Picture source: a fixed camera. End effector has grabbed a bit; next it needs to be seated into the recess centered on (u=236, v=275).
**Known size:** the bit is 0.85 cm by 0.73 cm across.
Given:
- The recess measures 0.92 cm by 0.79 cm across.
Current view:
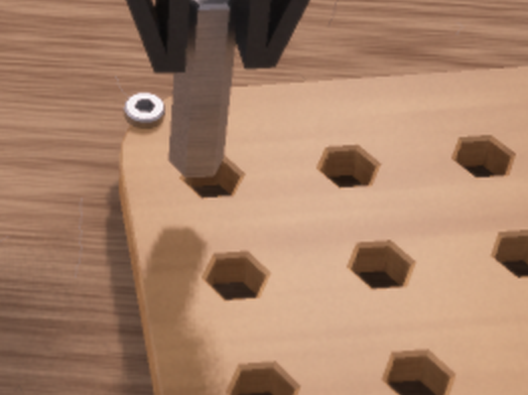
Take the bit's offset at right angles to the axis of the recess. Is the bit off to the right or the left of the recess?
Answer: It's off to the left.

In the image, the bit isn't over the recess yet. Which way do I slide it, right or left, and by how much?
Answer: Right, 7.6 mm

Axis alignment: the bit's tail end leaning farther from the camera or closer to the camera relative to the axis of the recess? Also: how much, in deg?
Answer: 0 degrees

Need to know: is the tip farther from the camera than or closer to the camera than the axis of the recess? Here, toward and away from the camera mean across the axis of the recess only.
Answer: Farther

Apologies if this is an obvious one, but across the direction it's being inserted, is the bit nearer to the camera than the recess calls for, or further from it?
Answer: further

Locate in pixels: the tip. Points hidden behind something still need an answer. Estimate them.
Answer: [195, 161]

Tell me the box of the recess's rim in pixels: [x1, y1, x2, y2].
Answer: [206, 254, 265, 297]

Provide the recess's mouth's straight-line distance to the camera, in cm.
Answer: 22.6 cm

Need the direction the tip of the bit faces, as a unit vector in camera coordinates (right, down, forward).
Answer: [0.02, 0.73, 0.68]

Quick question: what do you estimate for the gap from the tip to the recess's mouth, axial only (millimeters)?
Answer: 9.5

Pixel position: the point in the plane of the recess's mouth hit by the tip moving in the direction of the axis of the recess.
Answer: [192, 204]

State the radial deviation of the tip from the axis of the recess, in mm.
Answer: 15.3
